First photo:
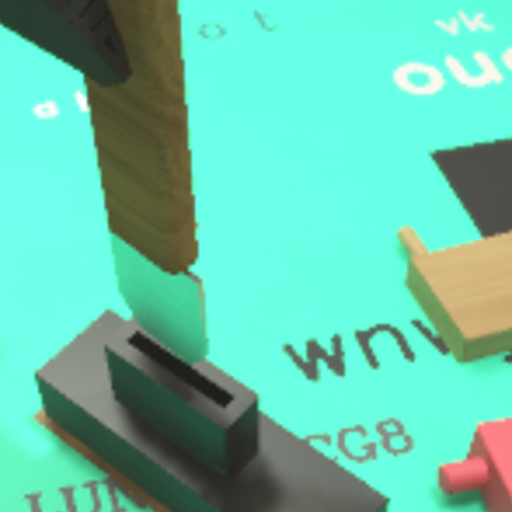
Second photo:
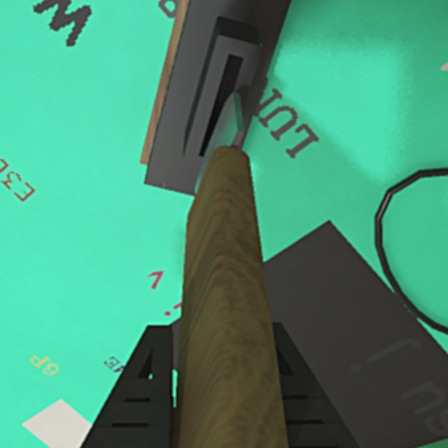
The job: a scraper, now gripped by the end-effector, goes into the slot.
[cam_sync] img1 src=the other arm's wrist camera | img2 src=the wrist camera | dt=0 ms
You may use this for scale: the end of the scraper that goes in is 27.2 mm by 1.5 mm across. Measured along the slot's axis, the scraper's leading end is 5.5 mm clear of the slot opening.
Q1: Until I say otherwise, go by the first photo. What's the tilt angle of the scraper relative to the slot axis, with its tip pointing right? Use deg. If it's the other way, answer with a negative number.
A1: 0.0
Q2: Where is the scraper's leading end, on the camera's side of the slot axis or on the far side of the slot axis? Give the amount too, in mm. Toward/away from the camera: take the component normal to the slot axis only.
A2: far side, 2.8 mm
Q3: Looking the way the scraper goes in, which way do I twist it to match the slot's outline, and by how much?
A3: Counterclockwise, 4.4°
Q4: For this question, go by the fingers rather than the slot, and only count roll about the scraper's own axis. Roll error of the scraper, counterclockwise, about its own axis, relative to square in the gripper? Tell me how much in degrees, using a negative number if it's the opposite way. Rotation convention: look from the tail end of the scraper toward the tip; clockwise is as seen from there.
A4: -21.2
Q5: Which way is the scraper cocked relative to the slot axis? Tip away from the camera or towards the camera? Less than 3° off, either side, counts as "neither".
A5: neither
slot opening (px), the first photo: [179, 368]
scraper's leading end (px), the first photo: [165, 345]
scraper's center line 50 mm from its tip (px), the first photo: [145, 180]
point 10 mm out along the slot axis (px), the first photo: [176, 341]
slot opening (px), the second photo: [220, 108]
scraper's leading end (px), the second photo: [216, 129]
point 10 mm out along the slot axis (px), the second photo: [220, 123]
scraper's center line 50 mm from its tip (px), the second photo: [218, 230]
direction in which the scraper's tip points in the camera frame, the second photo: [0.03, -0.49, 0.87]
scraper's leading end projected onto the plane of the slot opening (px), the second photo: [216, 121]
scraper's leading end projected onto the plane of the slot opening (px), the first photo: [167, 360]
